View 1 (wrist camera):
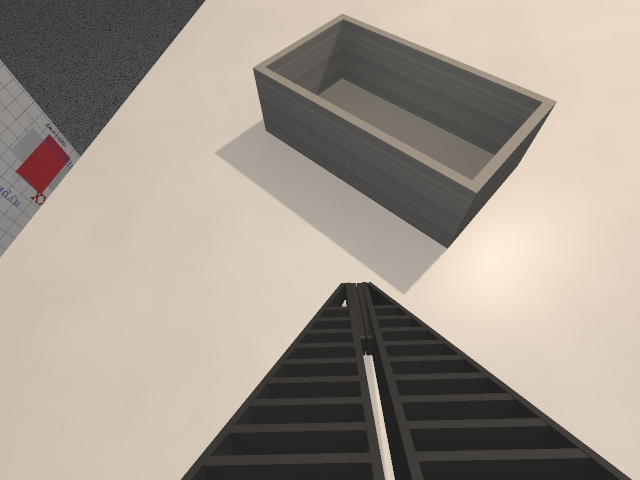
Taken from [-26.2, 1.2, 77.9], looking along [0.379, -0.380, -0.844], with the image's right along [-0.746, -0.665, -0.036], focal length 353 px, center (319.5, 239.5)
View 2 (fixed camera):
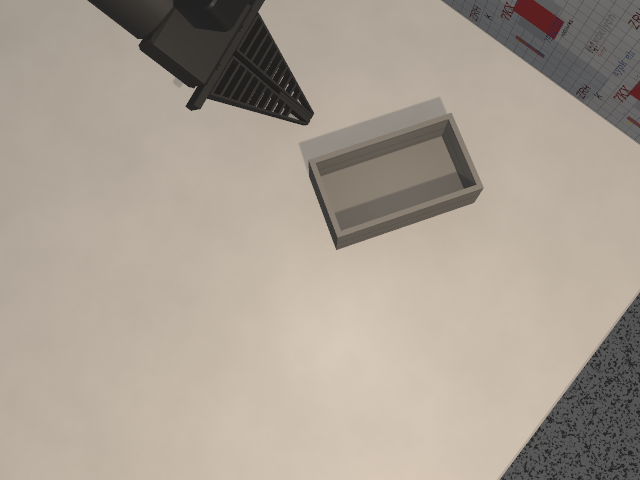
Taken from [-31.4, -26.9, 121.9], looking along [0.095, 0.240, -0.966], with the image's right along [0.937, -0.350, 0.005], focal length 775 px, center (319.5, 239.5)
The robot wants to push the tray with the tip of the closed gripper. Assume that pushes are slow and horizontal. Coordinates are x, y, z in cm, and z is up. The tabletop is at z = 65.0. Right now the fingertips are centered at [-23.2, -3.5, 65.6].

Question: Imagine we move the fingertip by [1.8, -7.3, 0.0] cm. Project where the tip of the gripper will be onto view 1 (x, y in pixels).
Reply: [423, 160]

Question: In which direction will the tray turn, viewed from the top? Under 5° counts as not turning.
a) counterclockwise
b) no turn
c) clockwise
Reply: a

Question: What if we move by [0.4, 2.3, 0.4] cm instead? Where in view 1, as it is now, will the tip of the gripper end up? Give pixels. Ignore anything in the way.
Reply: [304, 324]
